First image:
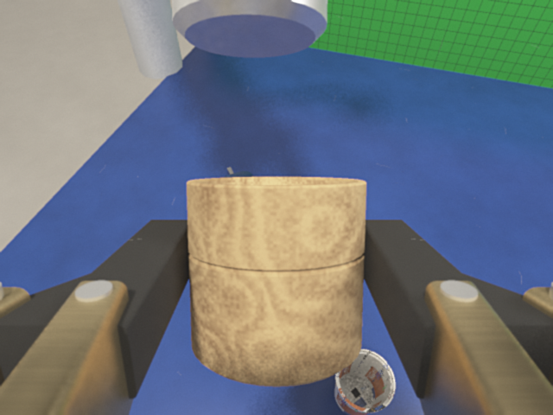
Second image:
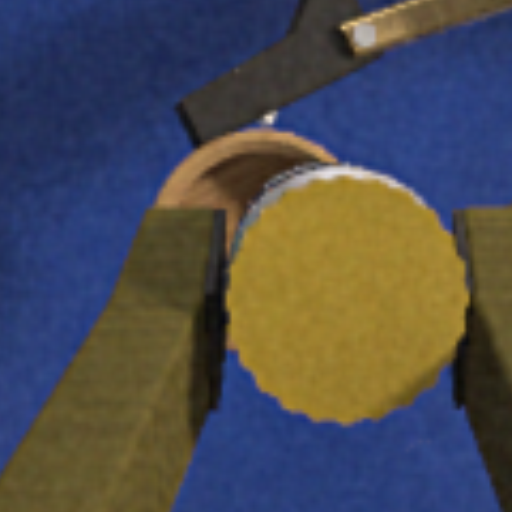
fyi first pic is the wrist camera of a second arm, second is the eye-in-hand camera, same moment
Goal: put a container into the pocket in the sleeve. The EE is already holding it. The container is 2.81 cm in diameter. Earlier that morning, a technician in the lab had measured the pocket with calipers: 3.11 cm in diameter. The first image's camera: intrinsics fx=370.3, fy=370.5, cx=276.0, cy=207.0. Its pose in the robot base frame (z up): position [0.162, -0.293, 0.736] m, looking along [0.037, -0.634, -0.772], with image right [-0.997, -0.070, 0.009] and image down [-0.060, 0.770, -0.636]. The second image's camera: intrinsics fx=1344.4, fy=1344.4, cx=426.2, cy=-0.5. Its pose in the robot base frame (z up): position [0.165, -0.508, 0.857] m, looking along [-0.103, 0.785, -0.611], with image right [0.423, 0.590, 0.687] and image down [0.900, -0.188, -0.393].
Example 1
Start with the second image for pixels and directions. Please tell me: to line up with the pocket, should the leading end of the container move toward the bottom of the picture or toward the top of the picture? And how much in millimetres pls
Up, 0.1 mm
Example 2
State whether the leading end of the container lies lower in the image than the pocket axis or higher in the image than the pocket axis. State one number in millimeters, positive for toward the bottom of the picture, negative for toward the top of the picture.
0.1
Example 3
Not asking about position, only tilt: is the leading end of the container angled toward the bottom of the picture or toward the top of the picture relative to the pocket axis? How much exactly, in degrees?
0 deg
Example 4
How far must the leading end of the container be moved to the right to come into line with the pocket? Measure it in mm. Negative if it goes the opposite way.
-10.1
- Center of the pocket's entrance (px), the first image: (276, 180)
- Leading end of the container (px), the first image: (250, 39)
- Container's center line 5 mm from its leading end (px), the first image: (250, 11)
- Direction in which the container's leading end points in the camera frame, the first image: [0.00, 0.99, 0.12]
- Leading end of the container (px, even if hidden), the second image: (324, 253)
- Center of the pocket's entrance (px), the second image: (259, 241)
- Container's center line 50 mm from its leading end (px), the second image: (342, 287)
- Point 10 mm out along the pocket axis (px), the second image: (258, 245)
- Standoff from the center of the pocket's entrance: 26.6 mm
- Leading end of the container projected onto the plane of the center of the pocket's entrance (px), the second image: (317, 241)
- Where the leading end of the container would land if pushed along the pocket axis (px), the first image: (252, 182)
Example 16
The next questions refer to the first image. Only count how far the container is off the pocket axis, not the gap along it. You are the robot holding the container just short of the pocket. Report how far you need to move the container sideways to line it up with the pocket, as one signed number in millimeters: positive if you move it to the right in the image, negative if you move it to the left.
+5.1 mm
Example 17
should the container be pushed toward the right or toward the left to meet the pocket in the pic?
toward the right
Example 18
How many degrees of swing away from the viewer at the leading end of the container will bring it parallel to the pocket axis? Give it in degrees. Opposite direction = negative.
0
